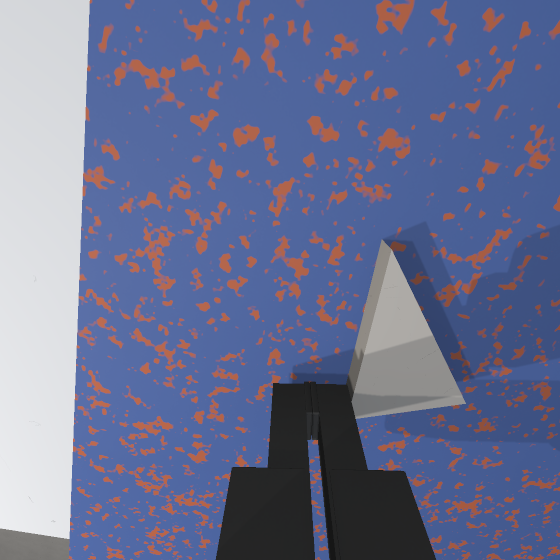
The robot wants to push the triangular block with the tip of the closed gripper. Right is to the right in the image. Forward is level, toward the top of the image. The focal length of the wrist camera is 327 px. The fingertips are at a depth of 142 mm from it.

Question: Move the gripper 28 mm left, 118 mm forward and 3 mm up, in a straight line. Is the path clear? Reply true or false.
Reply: true

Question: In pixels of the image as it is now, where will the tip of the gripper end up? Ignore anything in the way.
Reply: (226, 75)

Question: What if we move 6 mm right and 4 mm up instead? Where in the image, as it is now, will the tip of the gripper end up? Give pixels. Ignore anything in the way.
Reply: (325, 401)

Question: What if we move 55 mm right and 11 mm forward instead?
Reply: (442, 376)
